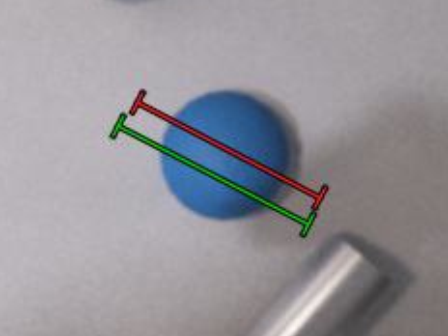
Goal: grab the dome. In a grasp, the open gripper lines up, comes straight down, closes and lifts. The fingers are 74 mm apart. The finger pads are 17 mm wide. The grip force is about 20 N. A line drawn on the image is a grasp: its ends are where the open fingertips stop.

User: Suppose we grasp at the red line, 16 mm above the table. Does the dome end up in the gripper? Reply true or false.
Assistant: false
